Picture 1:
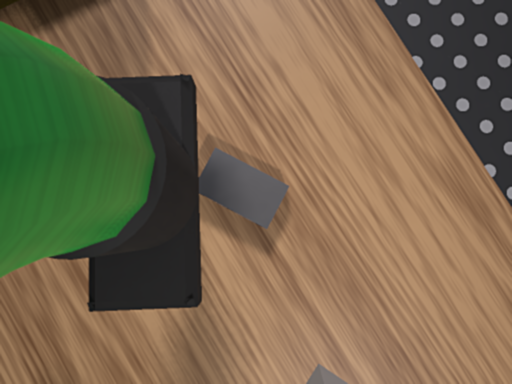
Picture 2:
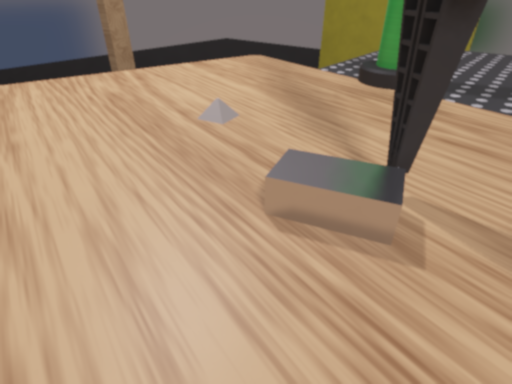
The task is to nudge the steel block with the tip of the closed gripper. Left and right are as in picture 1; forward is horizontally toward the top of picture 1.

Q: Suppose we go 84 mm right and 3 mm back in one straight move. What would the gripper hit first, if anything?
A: The steel block
